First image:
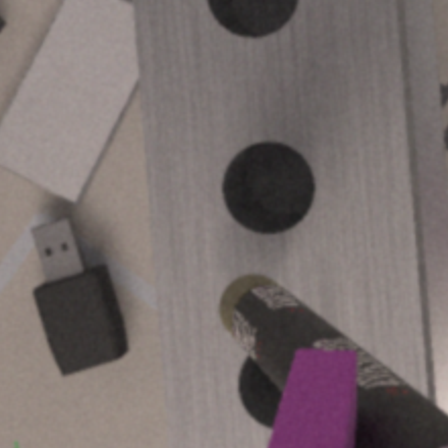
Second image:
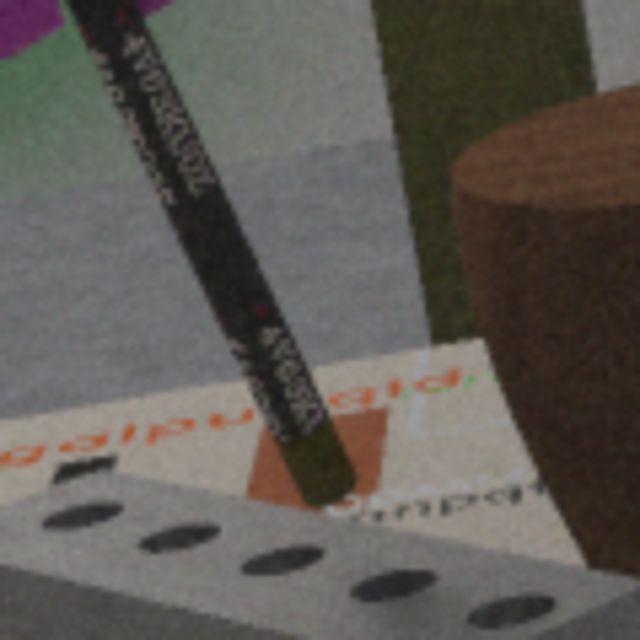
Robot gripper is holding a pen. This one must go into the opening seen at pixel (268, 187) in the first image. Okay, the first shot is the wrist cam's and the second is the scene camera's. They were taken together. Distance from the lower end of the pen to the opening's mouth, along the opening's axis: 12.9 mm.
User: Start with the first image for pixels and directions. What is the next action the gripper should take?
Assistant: Swing the pen's rear end 15.4° left, pivoting on its leading end. Move the pen 16.7 mm up in the image. Then guide it straight in.
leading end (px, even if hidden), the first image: (251, 306)
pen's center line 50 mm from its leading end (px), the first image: (315, 365)
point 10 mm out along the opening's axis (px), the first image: (261, 193)
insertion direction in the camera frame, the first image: [-0.02, 0.01, 1.00]
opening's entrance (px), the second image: (393, 585)
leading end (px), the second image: (333, 494)
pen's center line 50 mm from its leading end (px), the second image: (214, 242)
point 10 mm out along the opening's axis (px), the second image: (383, 528)
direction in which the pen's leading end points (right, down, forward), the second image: [0.32, 0.88, 0.36]
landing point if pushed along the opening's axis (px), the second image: (346, 566)
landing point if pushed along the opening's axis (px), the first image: (260, 293)

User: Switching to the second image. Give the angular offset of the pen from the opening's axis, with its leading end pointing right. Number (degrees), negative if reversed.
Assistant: +13.2

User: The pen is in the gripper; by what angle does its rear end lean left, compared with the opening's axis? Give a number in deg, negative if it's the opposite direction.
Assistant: +13.2

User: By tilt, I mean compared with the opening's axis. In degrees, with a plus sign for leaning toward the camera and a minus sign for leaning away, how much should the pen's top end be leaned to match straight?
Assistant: -8.0°

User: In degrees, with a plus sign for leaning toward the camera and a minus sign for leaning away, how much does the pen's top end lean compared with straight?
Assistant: +8.0°
